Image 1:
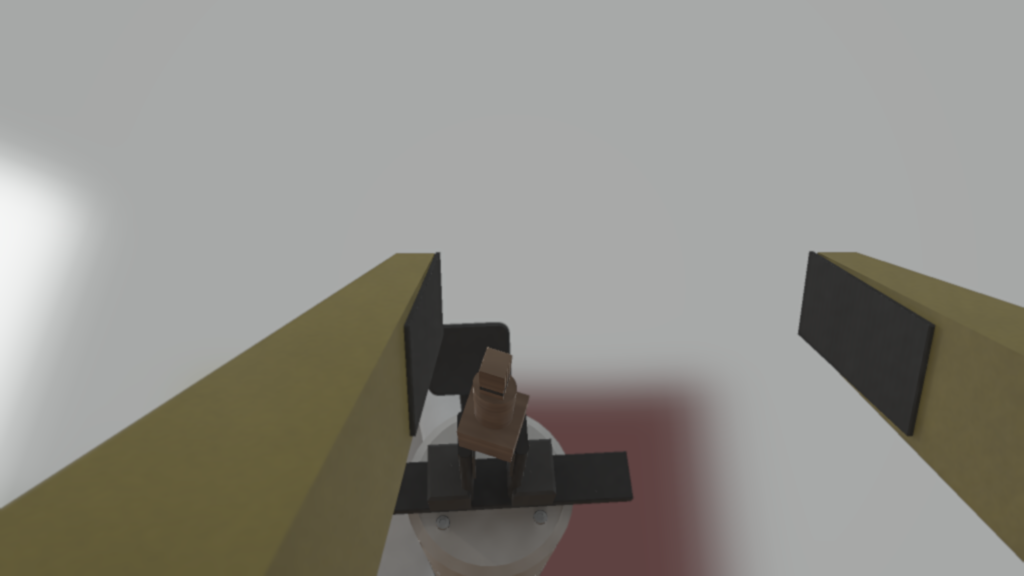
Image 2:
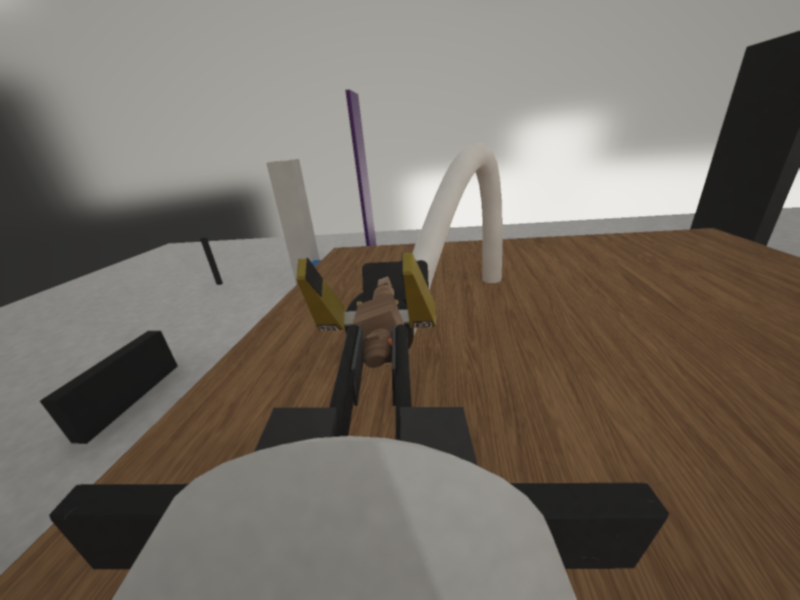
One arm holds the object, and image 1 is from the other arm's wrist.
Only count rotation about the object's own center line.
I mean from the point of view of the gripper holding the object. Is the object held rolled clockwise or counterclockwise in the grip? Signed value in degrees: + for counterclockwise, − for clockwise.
+20.5
